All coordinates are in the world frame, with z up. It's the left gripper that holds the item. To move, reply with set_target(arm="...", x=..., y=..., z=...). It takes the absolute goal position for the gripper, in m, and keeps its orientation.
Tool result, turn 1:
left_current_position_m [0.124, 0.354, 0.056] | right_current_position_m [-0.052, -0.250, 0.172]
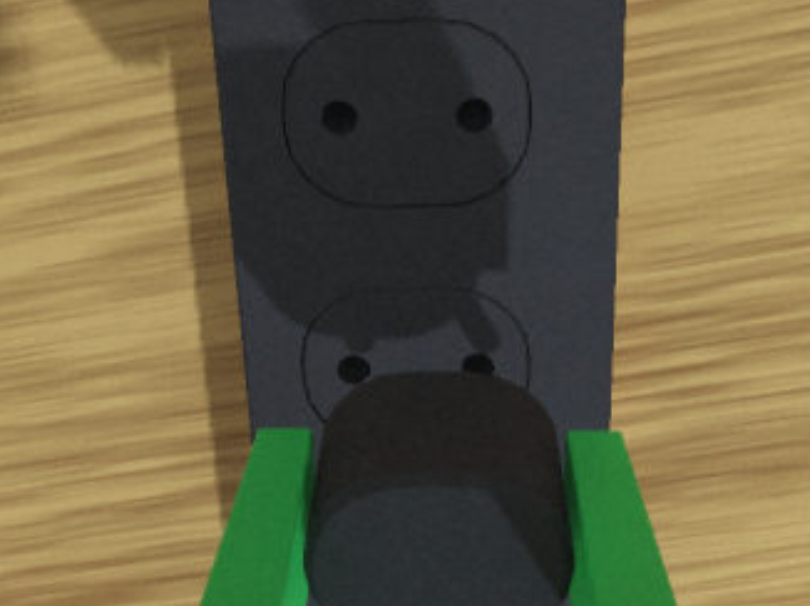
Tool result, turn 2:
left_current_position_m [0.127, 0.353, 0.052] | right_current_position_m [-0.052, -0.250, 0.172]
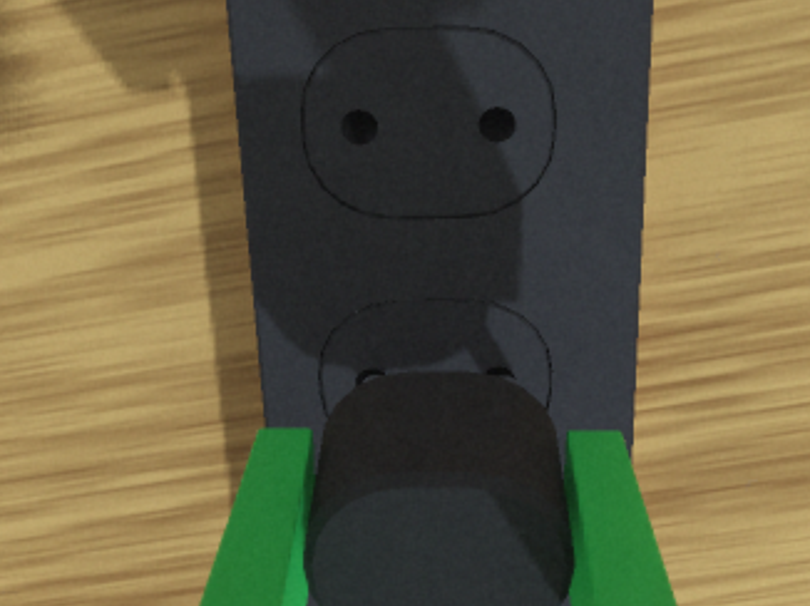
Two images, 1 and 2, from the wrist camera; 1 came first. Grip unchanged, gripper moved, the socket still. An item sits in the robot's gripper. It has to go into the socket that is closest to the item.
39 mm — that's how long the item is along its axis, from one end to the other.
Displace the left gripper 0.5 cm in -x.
set_target(arm="left", x=0.122, y=0.353, z=0.052)
